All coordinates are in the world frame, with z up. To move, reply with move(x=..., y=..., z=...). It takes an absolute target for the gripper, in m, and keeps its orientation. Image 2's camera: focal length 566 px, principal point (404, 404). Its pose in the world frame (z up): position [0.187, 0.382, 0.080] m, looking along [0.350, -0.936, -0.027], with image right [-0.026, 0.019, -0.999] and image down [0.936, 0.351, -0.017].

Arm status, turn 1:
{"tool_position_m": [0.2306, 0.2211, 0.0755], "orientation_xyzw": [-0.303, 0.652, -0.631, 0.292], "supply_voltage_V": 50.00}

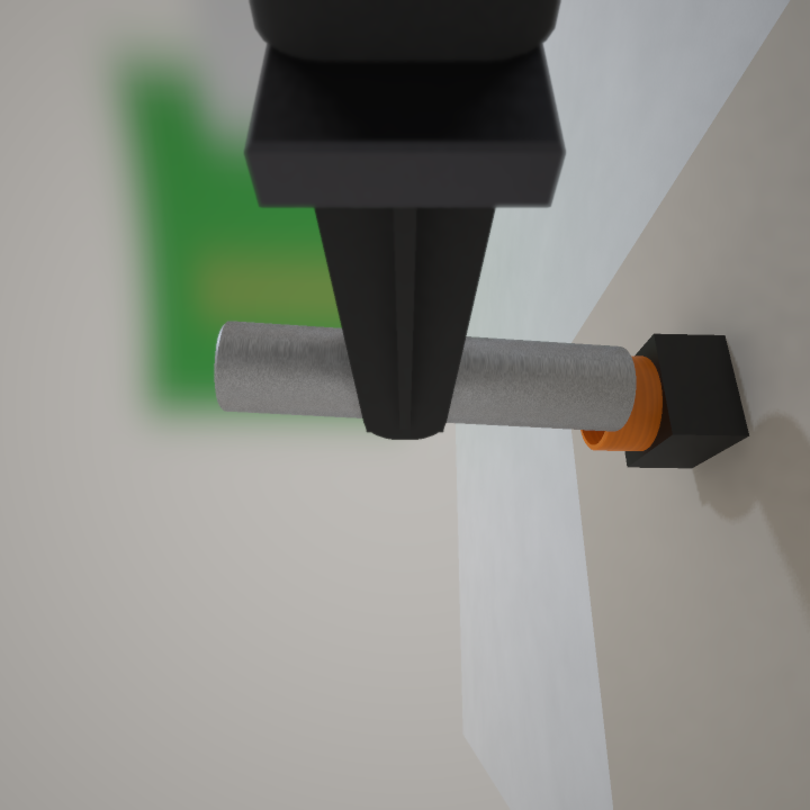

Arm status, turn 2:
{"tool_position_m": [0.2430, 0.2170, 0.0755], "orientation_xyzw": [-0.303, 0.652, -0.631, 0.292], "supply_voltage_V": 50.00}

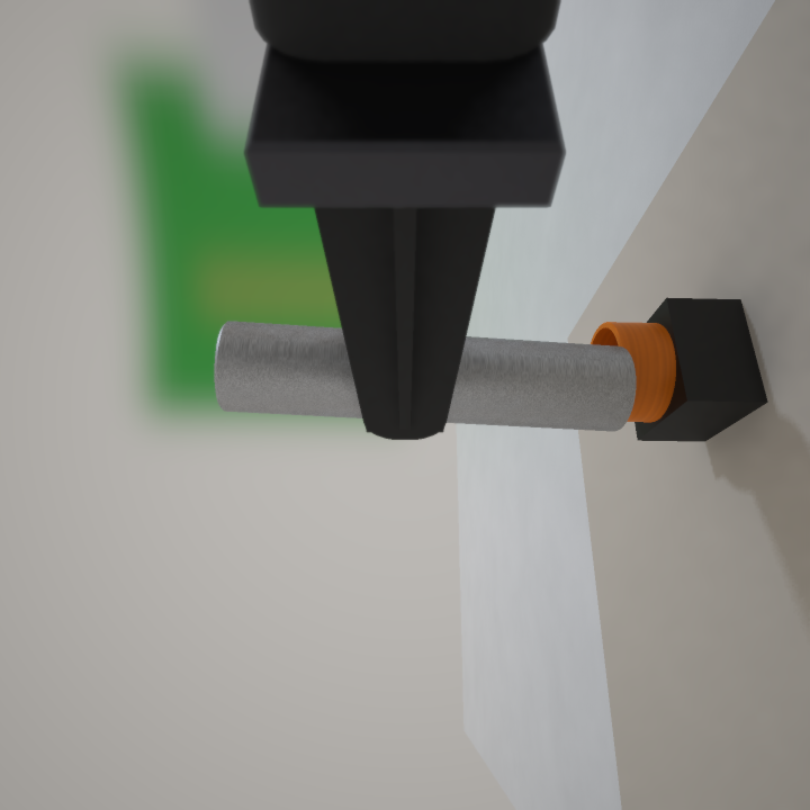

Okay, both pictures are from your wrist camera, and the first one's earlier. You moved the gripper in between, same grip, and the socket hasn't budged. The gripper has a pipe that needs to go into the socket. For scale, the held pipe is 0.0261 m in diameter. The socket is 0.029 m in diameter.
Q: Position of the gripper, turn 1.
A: [0.2306, 0.2211, 0.0755]
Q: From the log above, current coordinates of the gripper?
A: [0.2430, 0.2170, 0.0755]
